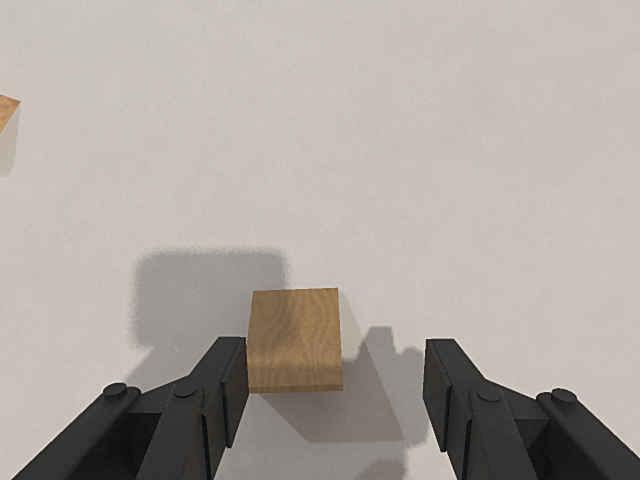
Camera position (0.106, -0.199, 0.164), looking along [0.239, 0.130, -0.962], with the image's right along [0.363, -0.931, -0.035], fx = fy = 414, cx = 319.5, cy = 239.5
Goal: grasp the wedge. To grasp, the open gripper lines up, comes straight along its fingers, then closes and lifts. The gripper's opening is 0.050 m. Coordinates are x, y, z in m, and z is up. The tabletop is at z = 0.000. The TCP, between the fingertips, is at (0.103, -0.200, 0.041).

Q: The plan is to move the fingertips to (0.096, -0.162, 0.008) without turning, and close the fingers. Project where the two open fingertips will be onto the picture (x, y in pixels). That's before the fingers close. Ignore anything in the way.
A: (165, 342) and (299, 343)

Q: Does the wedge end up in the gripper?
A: No

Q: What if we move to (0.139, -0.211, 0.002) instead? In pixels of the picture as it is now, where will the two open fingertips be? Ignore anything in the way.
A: (331, 285) and (459, 286)

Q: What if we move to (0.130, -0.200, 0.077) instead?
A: (264, 250) and (496, 251)

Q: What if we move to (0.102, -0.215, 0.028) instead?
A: (299, 385) and (462, 387)

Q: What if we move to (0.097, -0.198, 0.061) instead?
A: (214, 390) and (427, 393)

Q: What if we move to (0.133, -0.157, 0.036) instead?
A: (168, 227) and (320, 227)

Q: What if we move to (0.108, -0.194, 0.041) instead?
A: (236, 341) and (409, 342)
